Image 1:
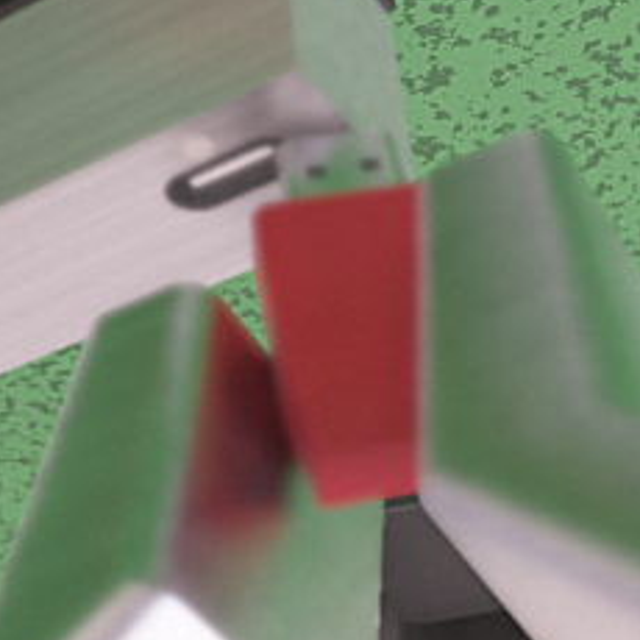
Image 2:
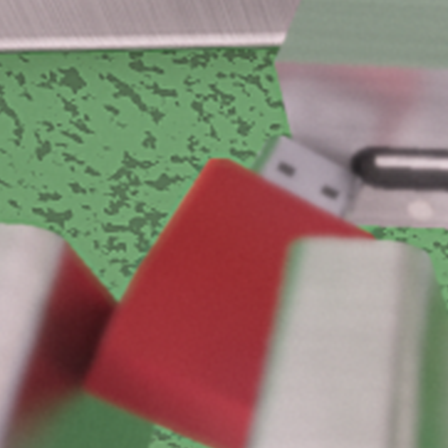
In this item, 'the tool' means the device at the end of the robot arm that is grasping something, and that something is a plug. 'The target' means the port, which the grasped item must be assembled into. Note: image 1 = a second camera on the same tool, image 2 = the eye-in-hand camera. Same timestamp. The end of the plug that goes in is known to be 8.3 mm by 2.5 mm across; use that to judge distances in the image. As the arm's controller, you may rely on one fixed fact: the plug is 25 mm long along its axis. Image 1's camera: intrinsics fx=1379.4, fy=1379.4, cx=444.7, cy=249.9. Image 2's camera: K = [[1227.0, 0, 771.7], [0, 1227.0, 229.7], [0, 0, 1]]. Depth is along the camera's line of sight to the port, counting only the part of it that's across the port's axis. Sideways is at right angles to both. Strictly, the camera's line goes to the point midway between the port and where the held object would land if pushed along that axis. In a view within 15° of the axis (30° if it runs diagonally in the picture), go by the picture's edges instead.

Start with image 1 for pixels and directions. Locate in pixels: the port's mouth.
(232, 175)

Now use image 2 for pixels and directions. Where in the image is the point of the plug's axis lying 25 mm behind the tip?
(185, 402)

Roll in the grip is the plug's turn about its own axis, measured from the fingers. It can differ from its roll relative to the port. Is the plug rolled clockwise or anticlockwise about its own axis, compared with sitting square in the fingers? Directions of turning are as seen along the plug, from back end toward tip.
clockwise

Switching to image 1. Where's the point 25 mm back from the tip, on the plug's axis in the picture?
(417, 460)

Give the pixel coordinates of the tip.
(333, 144)

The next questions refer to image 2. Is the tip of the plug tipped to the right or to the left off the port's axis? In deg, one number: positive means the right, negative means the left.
+6

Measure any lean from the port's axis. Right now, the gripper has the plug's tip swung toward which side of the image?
Right

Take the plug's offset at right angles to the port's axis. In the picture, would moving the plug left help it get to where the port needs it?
No

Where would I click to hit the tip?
(316, 163)

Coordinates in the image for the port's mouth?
(415, 169)

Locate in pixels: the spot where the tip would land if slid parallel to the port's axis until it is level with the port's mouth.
(318, 159)

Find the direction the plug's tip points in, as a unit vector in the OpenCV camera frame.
[0.07, -0.67, 0.74]

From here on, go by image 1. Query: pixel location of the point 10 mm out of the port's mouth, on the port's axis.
(240, 294)

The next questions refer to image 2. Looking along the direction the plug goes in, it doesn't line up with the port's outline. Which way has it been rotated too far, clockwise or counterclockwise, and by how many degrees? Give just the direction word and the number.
clockwise 32

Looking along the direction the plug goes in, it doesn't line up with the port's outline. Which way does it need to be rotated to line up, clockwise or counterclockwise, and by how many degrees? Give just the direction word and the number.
counterclockwise 32

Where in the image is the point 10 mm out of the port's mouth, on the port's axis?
(392, 255)

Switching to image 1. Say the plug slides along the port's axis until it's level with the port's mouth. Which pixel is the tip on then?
(332, 138)

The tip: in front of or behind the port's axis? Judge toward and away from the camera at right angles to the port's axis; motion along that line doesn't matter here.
in front

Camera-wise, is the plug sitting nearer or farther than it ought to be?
nearer
